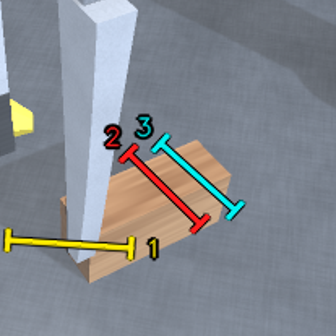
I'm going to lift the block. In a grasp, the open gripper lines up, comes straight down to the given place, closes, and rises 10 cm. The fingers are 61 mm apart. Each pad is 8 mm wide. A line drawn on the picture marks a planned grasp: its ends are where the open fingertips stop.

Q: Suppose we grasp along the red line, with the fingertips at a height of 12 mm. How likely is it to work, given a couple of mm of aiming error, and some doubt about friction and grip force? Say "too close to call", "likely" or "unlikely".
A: likely
